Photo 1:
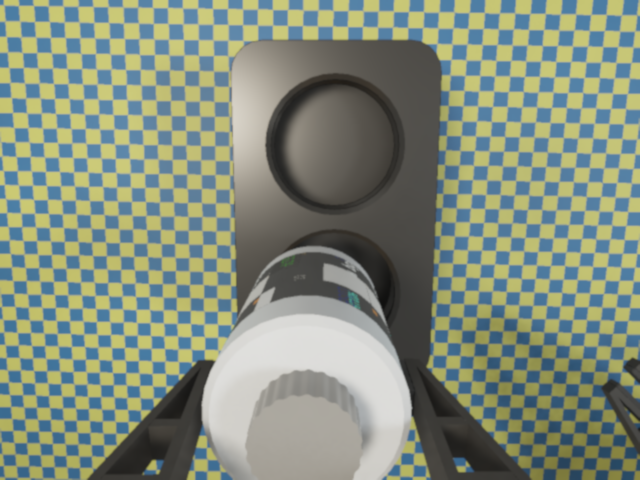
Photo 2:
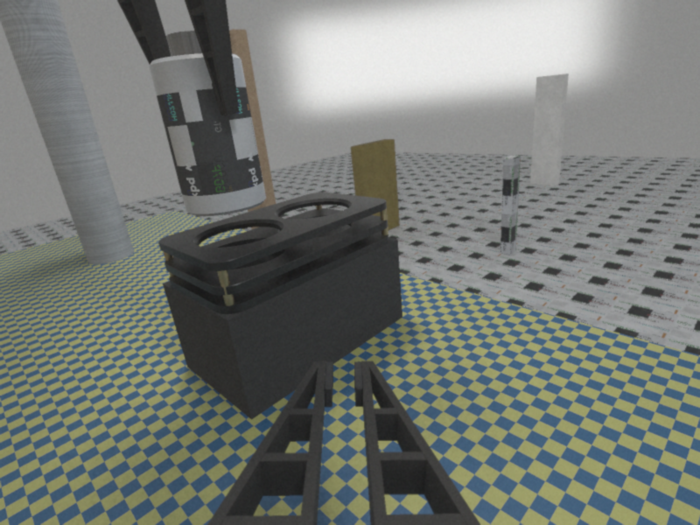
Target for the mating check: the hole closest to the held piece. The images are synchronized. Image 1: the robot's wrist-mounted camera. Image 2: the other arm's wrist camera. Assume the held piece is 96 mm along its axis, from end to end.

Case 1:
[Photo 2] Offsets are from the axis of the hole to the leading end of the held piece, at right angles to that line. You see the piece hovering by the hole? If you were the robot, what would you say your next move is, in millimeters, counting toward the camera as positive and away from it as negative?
+7.0 mm

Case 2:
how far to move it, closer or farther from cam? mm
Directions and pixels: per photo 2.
closer, 7.0 mm

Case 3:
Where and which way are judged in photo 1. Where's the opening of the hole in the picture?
[333, 294]

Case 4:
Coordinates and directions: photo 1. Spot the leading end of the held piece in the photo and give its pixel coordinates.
[314, 306]

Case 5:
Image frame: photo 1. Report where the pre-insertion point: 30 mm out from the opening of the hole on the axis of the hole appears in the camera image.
[335, 318]

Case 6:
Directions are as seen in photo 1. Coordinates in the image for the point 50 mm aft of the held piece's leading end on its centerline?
[310, 359]

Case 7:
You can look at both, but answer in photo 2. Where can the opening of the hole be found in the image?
[239, 232]

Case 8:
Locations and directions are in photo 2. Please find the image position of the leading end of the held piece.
[227, 206]

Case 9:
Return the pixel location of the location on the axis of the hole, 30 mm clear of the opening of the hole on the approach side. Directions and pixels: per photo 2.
[229, 184]

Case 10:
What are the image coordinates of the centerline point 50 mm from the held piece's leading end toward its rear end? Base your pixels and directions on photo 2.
[209, 122]

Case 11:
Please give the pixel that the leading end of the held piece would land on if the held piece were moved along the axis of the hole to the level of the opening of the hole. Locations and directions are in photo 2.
[232, 230]

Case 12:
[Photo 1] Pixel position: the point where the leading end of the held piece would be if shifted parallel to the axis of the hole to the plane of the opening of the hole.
[314, 294]
